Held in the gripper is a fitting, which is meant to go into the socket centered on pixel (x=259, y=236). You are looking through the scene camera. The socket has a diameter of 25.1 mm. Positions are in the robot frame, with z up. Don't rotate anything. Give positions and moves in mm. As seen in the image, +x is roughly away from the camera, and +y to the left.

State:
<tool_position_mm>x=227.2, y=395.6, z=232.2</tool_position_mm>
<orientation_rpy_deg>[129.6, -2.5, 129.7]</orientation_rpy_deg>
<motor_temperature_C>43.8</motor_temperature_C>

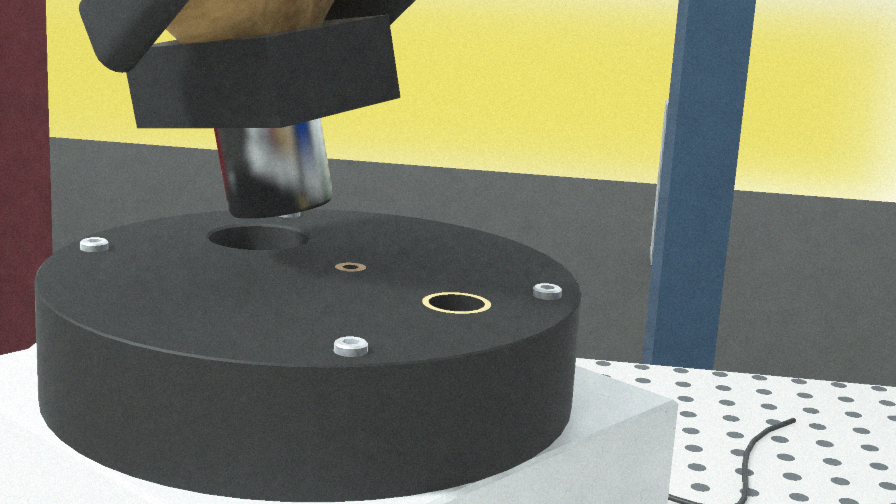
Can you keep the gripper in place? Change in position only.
x=0.0, y=0.0, z=0.0
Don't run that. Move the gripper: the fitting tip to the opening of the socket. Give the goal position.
x=249.3, y=401.4, z=218.9
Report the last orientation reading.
[129.6, -2.5, 129.7]
